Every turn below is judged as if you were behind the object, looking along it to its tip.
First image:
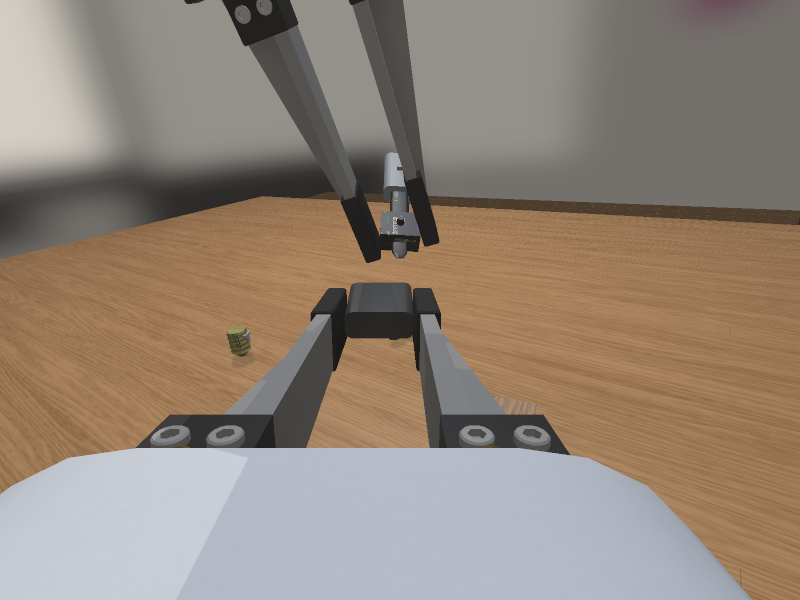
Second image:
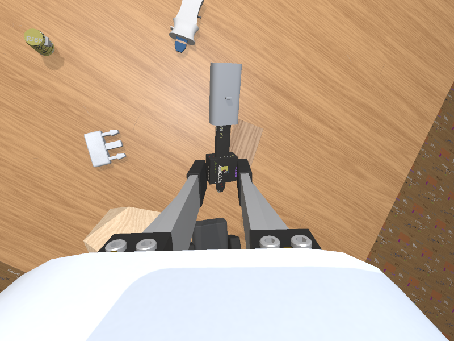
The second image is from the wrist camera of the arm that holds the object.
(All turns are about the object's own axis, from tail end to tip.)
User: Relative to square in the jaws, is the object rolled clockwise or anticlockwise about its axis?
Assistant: anticlockwise
